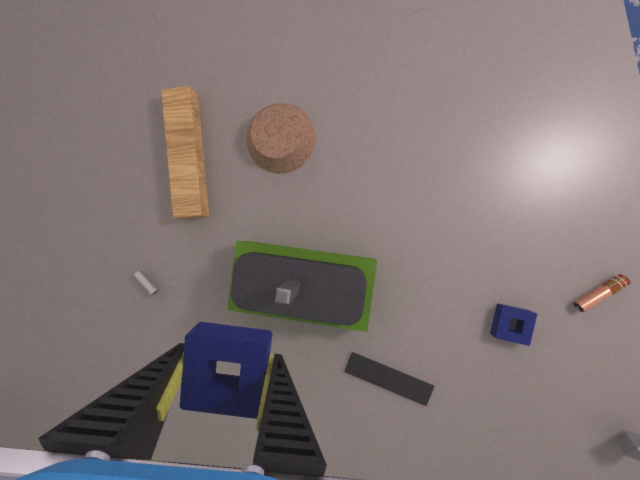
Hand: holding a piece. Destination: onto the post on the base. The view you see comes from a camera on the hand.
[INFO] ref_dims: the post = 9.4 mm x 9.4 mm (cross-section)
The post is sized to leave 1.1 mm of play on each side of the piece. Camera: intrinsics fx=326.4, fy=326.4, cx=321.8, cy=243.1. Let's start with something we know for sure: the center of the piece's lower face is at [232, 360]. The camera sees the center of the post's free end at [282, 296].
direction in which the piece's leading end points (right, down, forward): [0.01, -0.14, 0.99]
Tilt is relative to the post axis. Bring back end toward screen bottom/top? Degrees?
Toward screen top, 7.1°
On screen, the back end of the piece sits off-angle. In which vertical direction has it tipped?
Down
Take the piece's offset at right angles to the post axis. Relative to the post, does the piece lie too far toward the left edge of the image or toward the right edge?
It lies too far toward the left edge.
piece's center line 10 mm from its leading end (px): [224, 374]
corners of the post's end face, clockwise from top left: [278, 290], [287, 292], [286, 302], [276, 300]
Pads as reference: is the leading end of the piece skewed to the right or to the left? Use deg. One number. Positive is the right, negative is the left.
2.7
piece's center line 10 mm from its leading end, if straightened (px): [221, 371]
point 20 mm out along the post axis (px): [275, 302]
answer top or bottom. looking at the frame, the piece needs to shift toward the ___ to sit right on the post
top
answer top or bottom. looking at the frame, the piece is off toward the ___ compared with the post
bottom
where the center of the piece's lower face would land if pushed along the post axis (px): [279, 311]
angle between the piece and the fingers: 22.2°
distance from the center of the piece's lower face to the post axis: 10 mm
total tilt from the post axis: 8.3°
